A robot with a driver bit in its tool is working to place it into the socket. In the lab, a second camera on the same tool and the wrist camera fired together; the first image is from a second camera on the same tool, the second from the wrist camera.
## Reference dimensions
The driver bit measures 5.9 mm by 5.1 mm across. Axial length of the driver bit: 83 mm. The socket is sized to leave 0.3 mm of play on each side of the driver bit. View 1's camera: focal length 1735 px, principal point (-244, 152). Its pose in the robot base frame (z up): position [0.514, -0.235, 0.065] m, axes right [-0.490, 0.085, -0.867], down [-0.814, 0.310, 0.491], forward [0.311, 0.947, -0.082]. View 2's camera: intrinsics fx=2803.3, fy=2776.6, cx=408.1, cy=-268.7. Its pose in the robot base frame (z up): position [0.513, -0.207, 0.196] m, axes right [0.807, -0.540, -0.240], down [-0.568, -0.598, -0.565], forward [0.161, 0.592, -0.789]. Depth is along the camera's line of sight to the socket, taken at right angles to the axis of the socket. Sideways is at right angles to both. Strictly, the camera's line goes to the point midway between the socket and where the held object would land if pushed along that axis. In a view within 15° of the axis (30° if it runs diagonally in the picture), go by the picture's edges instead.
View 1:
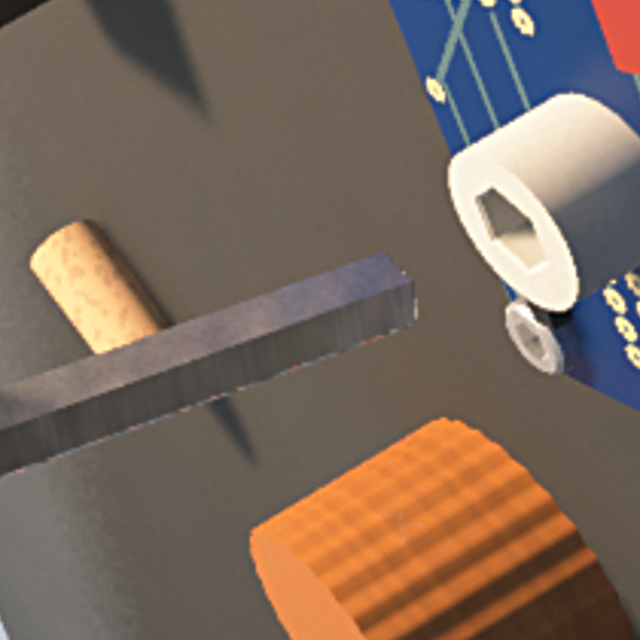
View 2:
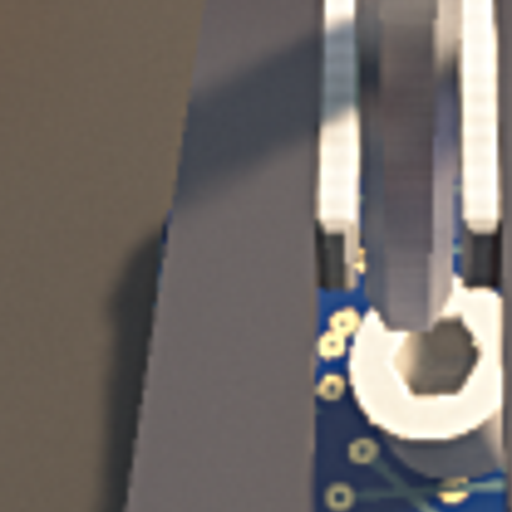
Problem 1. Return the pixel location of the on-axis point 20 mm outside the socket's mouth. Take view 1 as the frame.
(263, 378)
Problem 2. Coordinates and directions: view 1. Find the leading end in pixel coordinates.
(394, 290)
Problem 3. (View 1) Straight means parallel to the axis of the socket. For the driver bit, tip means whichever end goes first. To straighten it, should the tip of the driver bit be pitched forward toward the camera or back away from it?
The tip should be pitched forward toward the camera.
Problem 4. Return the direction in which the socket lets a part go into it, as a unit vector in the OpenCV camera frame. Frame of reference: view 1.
[0.87, -0.49, 0.08]
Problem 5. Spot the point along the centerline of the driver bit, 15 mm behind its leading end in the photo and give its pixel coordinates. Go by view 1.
(202, 360)
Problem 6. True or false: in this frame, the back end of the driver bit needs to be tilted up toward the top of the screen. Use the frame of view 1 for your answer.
False
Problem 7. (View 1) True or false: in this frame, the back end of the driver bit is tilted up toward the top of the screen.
True
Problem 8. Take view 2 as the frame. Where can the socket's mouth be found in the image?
(434, 356)
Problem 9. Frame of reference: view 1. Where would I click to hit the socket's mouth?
(510, 231)
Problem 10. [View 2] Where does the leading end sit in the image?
(408, 297)
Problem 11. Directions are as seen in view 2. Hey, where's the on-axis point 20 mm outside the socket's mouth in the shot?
(363, 239)
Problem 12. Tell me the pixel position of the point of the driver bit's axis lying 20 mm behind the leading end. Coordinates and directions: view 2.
(408, 192)
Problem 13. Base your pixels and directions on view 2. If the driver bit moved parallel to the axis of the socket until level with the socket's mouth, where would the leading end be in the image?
(438, 348)
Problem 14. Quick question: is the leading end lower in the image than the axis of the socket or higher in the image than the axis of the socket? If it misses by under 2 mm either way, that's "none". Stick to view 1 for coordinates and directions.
none
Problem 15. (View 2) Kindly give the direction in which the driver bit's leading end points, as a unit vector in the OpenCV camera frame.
[0.00, 0.51, 0.86]
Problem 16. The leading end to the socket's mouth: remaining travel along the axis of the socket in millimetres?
9 mm
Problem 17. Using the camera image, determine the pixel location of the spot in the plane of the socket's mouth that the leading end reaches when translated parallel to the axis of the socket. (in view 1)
(503, 225)
